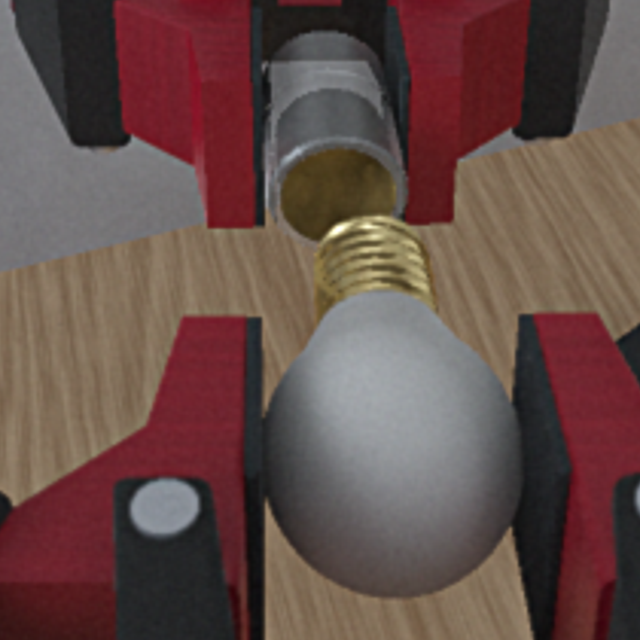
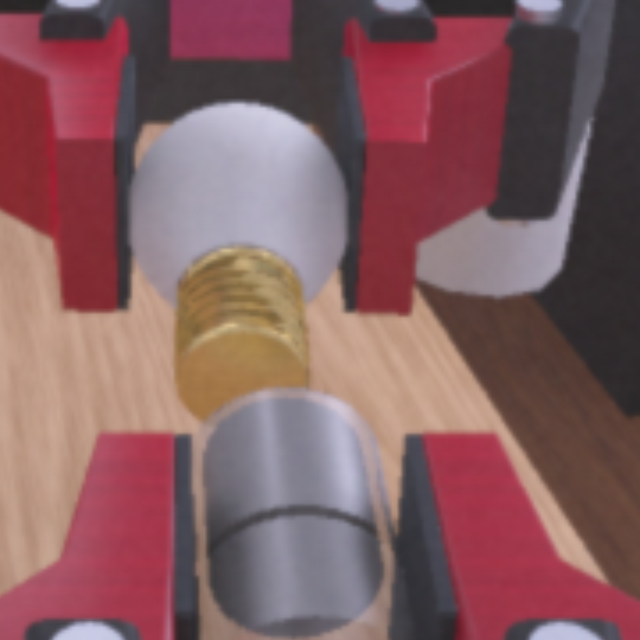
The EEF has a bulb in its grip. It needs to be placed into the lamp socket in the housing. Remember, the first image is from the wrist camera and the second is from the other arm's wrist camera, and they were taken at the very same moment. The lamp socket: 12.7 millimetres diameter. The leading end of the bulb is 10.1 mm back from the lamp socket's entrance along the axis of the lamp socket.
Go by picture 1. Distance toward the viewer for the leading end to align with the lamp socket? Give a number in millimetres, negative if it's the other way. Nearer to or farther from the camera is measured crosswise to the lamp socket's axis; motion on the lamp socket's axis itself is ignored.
0.7
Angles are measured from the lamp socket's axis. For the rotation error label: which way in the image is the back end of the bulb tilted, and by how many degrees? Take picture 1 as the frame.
Left, 2°
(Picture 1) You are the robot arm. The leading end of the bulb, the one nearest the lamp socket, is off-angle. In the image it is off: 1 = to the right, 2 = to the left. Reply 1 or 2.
1
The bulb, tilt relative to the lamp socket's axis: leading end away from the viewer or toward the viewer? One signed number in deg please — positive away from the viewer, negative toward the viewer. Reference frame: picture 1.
1
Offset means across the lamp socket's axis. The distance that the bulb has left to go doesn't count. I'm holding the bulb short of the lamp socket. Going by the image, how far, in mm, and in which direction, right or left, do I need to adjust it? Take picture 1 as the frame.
2.5 mm, left
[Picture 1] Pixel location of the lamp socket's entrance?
(337, 197)
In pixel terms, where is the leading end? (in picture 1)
(371, 259)
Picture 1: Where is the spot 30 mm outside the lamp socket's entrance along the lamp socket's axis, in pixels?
(365, 403)
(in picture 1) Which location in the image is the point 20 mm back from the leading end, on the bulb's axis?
(385, 404)
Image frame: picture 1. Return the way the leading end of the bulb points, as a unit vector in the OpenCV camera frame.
[0.00, -0.44, 0.90]
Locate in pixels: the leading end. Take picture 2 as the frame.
(242, 383)
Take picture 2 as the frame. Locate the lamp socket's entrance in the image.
(282, 460)
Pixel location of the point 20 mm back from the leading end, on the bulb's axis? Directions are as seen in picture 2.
(238, 247)
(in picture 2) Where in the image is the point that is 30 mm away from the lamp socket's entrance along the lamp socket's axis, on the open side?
(257, 246)
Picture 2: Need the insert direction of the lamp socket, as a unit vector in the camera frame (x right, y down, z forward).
[0.02, 0.44, -0.90]
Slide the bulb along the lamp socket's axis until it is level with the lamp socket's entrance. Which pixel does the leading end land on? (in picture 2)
(249, 465)
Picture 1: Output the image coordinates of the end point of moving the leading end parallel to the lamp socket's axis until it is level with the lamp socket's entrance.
(361, 199)
